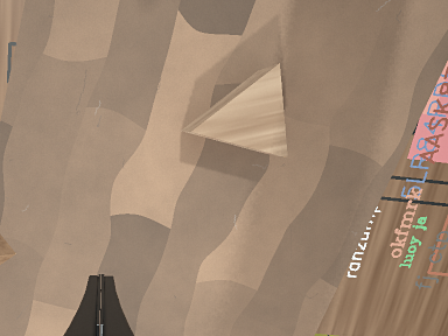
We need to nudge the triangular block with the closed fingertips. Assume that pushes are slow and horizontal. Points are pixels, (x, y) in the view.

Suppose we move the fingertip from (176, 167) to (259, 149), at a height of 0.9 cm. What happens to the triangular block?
It slides, and turns counterclockwise by about 10° (seen from above).
